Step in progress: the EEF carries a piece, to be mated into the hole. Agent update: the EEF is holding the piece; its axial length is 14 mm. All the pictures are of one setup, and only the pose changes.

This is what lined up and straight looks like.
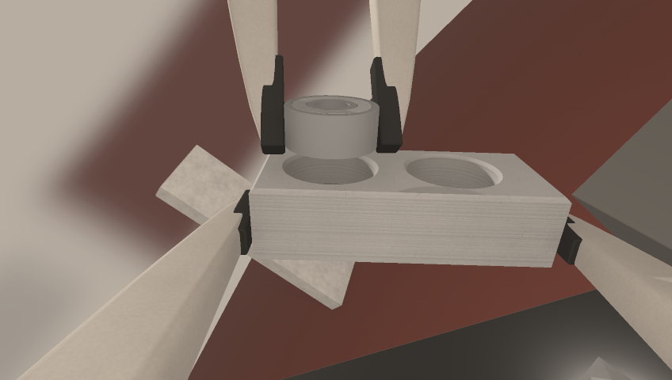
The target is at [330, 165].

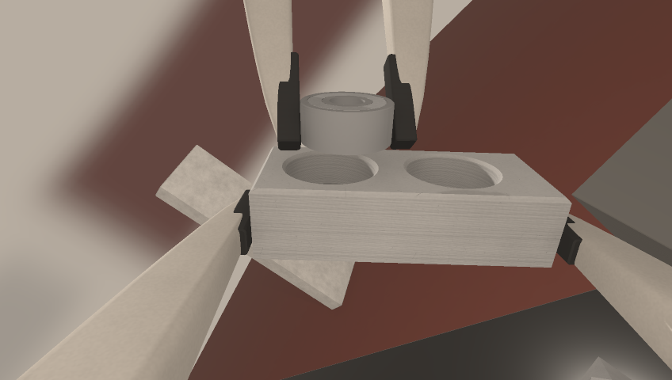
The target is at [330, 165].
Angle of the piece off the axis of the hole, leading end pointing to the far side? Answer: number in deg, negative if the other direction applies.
1
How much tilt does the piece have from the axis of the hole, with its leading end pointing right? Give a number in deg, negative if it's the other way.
0
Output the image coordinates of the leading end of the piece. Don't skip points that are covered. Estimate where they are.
[345, 139]
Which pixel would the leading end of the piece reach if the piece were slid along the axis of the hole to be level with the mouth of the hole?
[344, 163]

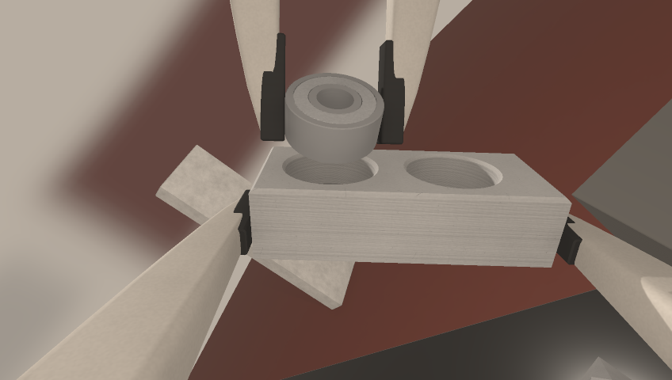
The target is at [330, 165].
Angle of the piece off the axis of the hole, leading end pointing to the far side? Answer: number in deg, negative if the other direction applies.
21
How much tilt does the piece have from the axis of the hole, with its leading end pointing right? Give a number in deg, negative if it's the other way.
-4
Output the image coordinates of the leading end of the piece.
[331, 132]
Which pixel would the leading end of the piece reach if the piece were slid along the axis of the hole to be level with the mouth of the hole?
[330, 165]

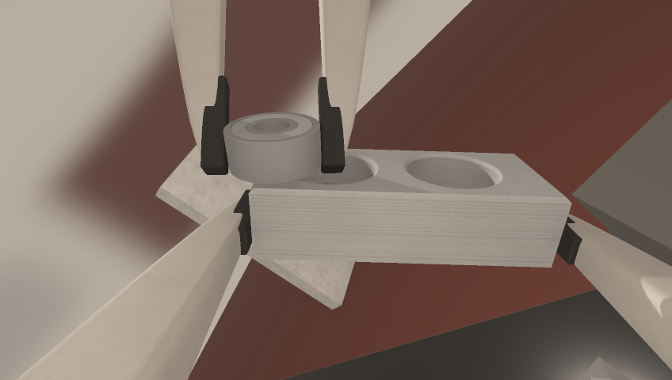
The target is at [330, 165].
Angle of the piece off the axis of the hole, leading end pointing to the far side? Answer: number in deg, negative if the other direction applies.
3
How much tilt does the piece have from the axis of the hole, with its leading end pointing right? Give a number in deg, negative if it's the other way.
3
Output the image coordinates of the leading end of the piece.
[276, 163]
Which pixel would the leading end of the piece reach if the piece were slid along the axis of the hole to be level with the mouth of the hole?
[276, 167]

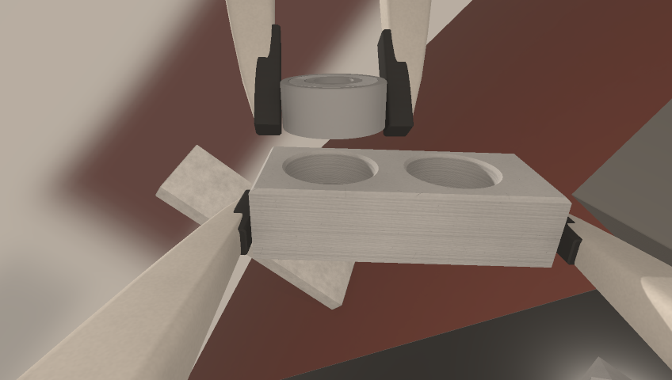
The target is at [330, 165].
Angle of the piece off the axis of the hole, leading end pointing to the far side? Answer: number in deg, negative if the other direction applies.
-1
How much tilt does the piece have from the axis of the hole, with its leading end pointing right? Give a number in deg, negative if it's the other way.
2
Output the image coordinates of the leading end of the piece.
[334, 125]
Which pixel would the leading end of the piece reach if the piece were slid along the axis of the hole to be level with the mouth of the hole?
[332, 177]
